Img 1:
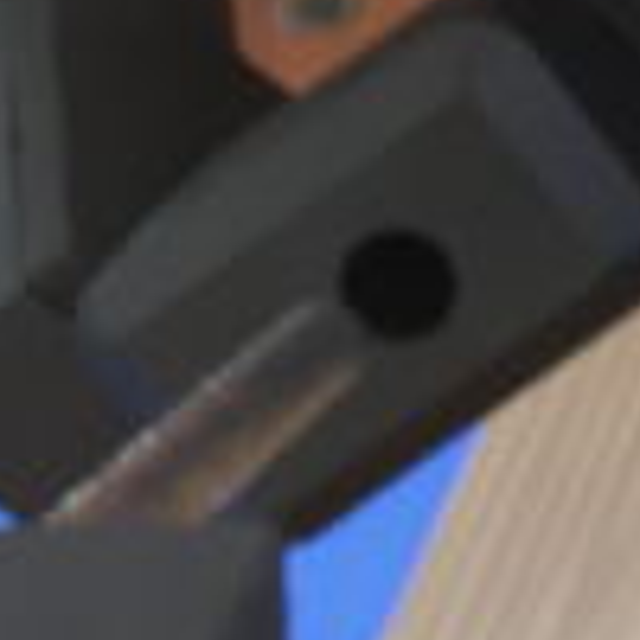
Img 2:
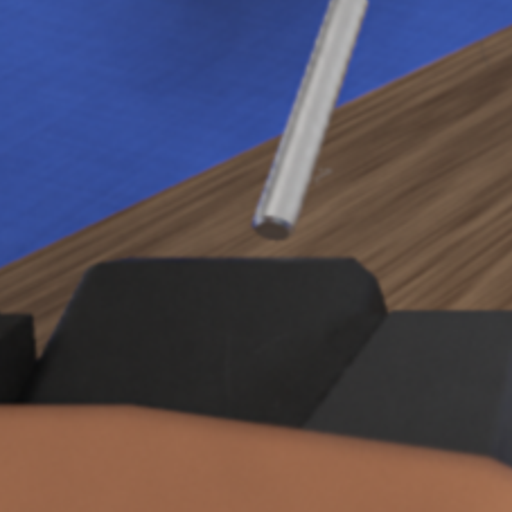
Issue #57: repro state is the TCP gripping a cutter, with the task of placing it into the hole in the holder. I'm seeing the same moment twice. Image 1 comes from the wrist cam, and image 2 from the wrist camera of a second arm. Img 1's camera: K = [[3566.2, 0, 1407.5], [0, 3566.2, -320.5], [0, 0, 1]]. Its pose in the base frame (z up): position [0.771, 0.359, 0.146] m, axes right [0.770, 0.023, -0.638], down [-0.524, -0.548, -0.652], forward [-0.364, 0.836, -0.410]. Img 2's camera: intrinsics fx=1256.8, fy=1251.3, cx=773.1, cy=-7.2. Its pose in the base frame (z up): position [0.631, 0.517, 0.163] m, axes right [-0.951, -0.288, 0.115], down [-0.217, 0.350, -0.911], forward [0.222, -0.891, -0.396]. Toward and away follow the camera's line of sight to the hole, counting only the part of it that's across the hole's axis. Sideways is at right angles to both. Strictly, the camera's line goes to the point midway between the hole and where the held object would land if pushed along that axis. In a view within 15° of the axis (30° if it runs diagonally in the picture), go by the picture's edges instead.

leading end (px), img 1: (326, 342)
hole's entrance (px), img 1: (398, 285)
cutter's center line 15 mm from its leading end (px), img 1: (177, 475)
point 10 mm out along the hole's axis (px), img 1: (330, 384)
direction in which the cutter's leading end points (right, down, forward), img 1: [0.00, -0.09, 1.00]
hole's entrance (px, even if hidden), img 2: (236, 295)
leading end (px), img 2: (272, 231)
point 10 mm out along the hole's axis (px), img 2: (278, 193)
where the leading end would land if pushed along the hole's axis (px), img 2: (248, 290)
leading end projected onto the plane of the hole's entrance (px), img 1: (365, 289)
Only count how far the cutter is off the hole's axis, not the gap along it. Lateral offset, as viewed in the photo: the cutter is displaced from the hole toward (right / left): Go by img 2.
Right
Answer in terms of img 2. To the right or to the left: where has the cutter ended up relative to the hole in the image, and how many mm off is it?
To the right, 0.7 mm
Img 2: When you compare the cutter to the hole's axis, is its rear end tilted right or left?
left
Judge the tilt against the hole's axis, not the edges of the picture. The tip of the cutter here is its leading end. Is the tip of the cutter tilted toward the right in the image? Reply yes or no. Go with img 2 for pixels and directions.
yes
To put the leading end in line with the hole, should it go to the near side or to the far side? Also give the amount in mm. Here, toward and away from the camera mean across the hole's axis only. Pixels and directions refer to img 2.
far side, 1.0 mm
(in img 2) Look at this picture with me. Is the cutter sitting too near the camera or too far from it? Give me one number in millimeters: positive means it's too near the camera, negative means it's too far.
+1.0 mm
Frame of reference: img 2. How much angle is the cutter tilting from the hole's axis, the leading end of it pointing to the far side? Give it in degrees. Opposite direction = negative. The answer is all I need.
+5
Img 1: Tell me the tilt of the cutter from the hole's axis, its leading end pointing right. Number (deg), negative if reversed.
+3
